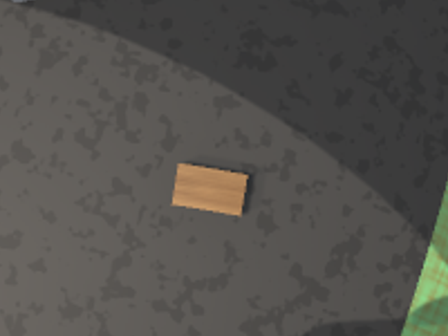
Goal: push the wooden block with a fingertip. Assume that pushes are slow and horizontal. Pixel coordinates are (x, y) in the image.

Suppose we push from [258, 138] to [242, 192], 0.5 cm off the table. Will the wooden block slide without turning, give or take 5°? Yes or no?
No
